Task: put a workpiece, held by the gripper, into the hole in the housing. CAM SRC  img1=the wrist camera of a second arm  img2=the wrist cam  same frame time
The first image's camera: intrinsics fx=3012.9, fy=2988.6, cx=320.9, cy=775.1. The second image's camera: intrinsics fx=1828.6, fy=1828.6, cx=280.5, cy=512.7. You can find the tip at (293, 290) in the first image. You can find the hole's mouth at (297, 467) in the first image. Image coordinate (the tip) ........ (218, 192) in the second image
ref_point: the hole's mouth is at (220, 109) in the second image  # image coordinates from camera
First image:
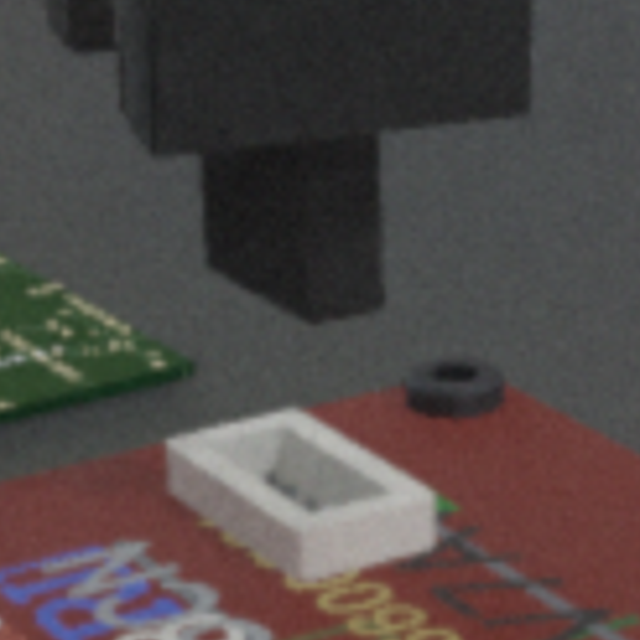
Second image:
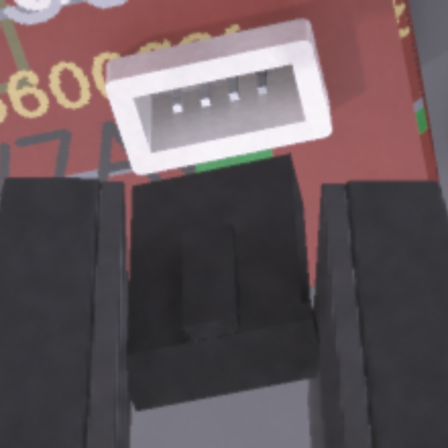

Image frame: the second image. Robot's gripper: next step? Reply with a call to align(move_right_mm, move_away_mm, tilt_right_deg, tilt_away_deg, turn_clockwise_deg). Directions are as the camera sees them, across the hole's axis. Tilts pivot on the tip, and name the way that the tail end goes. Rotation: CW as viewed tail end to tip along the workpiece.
align(0.3, -0.2, 0, 0, 0)
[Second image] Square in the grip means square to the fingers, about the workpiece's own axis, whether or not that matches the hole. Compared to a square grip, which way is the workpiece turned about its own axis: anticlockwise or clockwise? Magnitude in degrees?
14° anticlockwise
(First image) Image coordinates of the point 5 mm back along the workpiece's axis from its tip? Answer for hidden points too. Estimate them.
(289, 210)
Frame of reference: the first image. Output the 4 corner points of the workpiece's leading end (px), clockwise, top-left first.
(206, 270), (277, 254), (384, 311), (310, 328)
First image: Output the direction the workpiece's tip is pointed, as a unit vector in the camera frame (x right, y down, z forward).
[0.04, 0.88, 0.47]
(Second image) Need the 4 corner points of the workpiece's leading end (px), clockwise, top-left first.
(132, 183), (290, 150), (303, 201), (148, 232)
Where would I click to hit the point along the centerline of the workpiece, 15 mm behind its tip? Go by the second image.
(220, 310)
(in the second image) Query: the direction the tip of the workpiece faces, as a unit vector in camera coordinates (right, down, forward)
[-0.04, -0.71, 0.70]
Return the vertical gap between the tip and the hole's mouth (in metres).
0.0116
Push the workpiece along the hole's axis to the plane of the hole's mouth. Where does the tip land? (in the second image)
(216, 111)
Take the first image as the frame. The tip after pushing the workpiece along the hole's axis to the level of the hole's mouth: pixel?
(301, 468)
